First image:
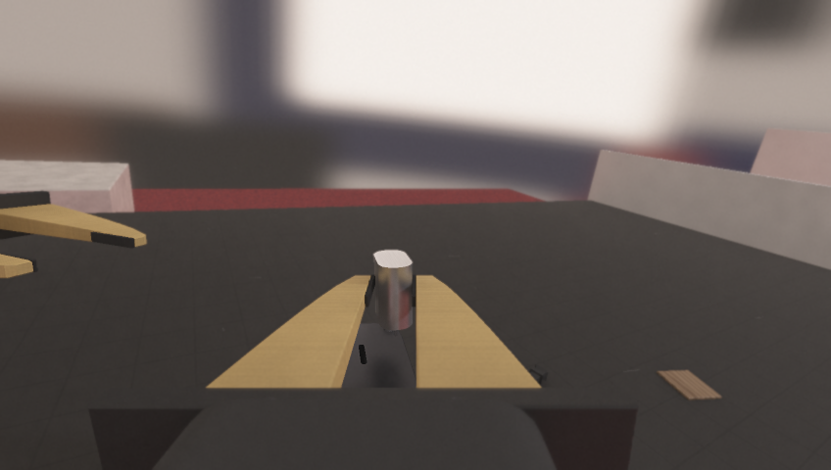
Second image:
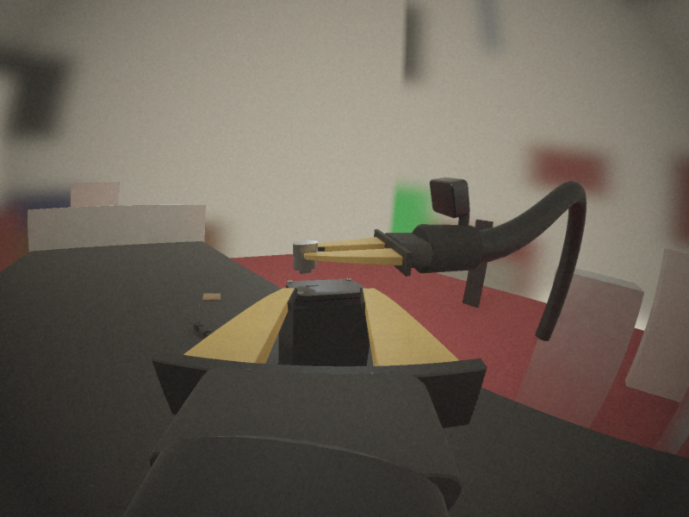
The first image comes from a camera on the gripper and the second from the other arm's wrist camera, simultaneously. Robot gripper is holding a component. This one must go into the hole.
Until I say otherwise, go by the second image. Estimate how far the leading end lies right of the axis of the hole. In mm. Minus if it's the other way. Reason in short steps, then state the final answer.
Leading end at (305, 273), hole at (311, 285)
Gap along the axis ≈ 10.2 mm
Pushed straight in, it lands at (305, 282)
Its miss has a component of 7.1 px left
Scale that way ≈ 0.96 px/mm
Offset = 7.1 / 0.96 = 7.4 mm
Final answer: -7.4
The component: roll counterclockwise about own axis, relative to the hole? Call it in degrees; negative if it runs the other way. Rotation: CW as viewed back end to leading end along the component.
0
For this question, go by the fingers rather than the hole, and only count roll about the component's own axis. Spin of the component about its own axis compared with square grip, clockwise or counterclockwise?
Counterclockwise
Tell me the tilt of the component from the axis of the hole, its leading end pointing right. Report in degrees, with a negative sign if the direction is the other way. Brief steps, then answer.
Leading end at (305, 273)
30 mm back along its center line: (305, 245)
If it were straight, that would be at (307, 244)
The difference has a component of 2.0 px left
At about 0.97 px/mm, that's 2.0 / 0.97 = 2.1 mm
Its back end leans asin(2.1 / 30) = 4° that way, so its leading end points right
Final answer: 4
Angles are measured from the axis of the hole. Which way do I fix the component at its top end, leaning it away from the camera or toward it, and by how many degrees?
Away from the camera, 7°
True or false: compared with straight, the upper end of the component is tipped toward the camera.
True
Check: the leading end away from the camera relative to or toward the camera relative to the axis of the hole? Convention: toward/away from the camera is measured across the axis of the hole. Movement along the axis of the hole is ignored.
Away
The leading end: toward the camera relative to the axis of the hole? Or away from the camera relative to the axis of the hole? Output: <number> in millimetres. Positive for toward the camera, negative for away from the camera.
-11.5
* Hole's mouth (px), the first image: (362, 354)
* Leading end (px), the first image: (393, 329)
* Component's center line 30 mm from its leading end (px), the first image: (392, 265)
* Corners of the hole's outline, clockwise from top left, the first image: (358, 344), (364, 344), (367, 363), (361, 364)
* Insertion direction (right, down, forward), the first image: [-0.11, 0.94, 0.31]
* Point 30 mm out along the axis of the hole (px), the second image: (313, 257)
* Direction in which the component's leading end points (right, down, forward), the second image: [-0.03, 0.95, 0.31]
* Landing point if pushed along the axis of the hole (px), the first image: (391, 348)
